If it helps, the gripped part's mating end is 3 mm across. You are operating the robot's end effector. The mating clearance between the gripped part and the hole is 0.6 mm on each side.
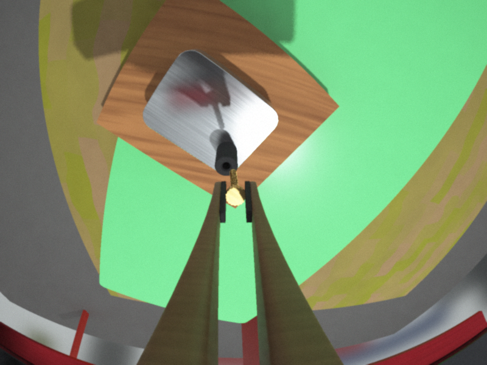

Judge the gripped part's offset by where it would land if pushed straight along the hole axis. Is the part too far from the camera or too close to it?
Too close to the camera, by 3 mm.
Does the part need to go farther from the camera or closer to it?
Farther from the camera, by 3 mm.
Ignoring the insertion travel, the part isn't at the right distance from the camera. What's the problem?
It's too close to the camera.
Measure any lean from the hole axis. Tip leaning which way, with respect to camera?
Away from the camera.
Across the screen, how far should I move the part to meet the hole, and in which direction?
3 mm to the left
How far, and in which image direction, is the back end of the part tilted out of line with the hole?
1.7° to the right
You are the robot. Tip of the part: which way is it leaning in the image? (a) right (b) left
b
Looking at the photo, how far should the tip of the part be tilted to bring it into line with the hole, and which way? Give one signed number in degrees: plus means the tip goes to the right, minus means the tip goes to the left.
1.7°
